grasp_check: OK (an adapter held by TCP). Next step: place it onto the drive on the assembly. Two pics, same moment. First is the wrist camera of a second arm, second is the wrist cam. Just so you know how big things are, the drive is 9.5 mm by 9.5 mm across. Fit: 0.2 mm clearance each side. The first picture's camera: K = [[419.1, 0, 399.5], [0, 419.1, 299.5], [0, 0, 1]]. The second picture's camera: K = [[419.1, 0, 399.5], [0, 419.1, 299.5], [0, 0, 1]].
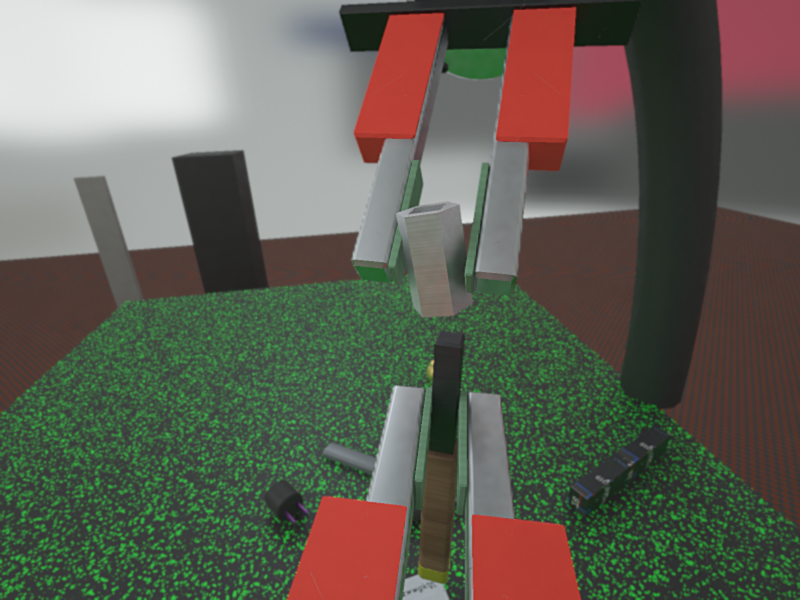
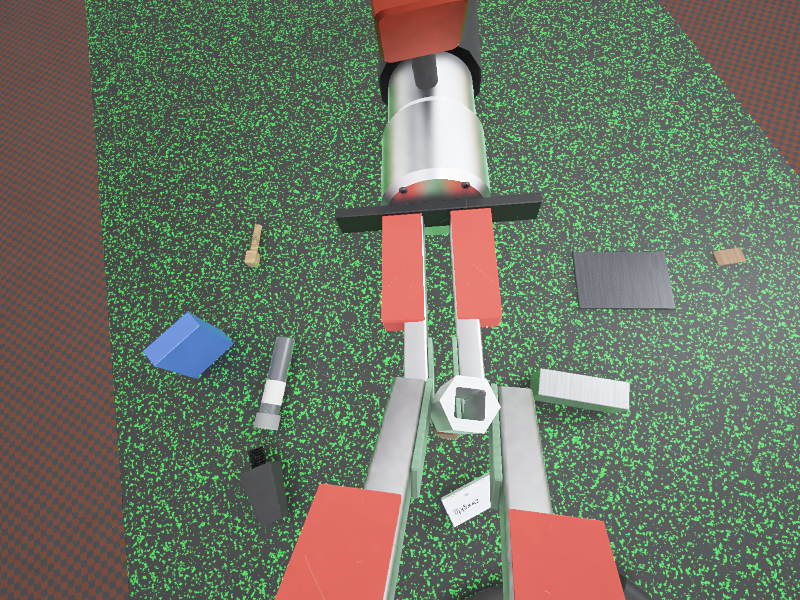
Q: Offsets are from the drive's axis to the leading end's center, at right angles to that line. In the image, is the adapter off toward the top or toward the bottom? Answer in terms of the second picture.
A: Top

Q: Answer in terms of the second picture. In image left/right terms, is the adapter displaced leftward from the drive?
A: No

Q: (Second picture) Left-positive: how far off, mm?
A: -3.1 mm

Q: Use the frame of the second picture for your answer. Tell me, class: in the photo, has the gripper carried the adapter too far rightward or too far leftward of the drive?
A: It has carried it too far rightward.

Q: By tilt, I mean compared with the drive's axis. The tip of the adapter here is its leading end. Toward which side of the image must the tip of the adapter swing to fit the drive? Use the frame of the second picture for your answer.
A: Right

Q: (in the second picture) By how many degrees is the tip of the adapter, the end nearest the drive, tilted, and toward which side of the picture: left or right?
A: 11° to the left
